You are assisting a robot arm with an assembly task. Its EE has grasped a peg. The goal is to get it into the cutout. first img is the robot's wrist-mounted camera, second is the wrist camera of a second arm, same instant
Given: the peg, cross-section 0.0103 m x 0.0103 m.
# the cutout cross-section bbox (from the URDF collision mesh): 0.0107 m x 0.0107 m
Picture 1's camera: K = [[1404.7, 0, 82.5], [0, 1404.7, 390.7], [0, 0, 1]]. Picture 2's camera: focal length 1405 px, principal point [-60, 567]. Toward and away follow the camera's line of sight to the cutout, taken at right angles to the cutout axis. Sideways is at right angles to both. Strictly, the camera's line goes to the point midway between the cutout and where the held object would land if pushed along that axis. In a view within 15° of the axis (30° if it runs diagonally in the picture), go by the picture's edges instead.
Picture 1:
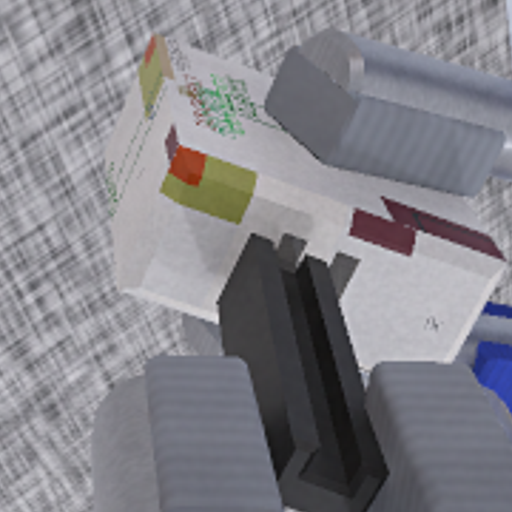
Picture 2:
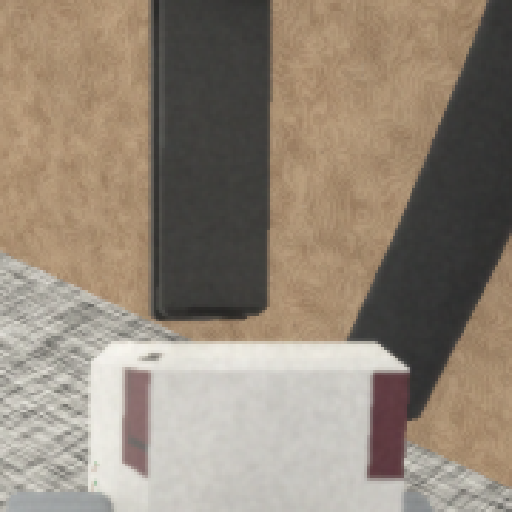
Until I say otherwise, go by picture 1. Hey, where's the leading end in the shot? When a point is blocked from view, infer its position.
[270, 279]
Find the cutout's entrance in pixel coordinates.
[304, 282]
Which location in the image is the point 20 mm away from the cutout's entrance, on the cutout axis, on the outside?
[331, 355]
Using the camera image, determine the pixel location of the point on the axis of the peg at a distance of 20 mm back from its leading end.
[286, 353]
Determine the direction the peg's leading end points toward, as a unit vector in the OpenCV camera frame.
[0.03, -0.49, 0.87]
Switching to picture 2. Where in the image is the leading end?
[206, 318]
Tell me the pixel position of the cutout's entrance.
[218, 342]
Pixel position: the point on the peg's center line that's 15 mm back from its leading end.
[207, 166]
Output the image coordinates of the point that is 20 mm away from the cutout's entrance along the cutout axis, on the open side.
[224, 131]
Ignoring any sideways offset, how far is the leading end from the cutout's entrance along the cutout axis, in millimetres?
2 mm
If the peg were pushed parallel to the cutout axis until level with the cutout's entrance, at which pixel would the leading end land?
[206, 342]
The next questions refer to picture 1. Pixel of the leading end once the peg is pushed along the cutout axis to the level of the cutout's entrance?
[268, 271]
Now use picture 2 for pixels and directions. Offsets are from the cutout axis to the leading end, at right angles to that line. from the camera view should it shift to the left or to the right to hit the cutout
to the right
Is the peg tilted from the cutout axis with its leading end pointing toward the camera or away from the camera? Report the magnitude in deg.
toward, 2°
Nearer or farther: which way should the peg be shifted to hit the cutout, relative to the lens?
Nearer
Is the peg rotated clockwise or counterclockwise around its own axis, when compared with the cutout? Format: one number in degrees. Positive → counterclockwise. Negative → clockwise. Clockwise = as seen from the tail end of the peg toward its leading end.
-1
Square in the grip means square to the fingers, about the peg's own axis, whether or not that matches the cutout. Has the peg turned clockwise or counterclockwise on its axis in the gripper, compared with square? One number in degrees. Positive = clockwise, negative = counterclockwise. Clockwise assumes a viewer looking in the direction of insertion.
20
